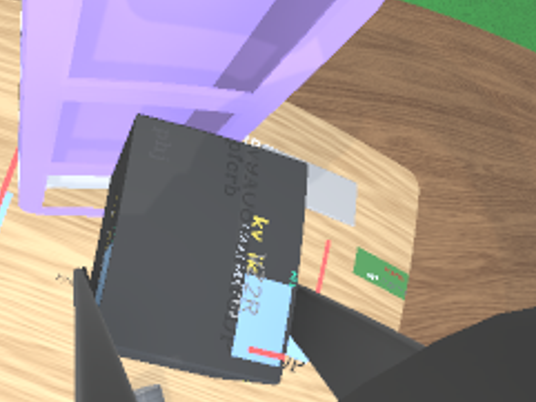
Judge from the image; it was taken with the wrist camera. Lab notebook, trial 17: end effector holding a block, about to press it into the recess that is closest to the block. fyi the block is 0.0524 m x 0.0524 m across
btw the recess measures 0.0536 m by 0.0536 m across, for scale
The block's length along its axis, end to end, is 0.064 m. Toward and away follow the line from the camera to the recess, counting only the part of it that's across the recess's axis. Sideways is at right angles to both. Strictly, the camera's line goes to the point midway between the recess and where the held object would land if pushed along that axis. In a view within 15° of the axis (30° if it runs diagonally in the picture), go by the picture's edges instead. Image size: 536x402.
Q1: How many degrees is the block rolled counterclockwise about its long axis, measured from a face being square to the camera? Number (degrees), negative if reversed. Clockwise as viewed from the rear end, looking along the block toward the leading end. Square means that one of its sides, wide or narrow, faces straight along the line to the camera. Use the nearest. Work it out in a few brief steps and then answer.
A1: Across its leading end, its midline runs from (124, 148) to (269, 188)
Square to the camera, that would run from (123, 156) to (275, 181)
So it's rolled about 14° clockwise
Final answer: -14
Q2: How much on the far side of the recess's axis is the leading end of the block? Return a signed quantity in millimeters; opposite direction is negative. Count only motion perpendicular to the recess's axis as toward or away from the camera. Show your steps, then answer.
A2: Leading end at (199, 167), recess at (133, 141)
Gap along the axis ≈ 12.6 mm
Pushed straight in, it lands at (196, 132)
Its miss has a component of 6.1 px towards the camera
Scale that way ≈ 1.14 px/mm
Offset = 6.1 / 1.14 = 5.4 mm
Final answer: -5.4
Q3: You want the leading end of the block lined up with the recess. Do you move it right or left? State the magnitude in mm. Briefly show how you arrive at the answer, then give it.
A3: Leading end at (199, 167), recess at (133, 141)
Gap along the axis ≈ 12.6 mm
Pushed straight in, it lands at (196, 132)
Its miss has a component of 63.2 px right
Scale that way ≈ 2.93 px/mm
Offset = 63.2 / 2.93 = 21.6 mm
Final answer: left, 21.6 mm
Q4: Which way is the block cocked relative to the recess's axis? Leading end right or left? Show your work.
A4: Leading end at (199, 167)
50 mm back along its center line: (174, 319)
If it were straight, that would be at (208, 324)
The difference has a component of 33.5 px left
At about 3.21 px/mm, that's 33.5 / 3.21 = 10.4 mm
Its rear end leans asin(10.4 / 50) = 12° that way, so its leading end points right
Final answer: right
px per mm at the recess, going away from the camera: 1.1
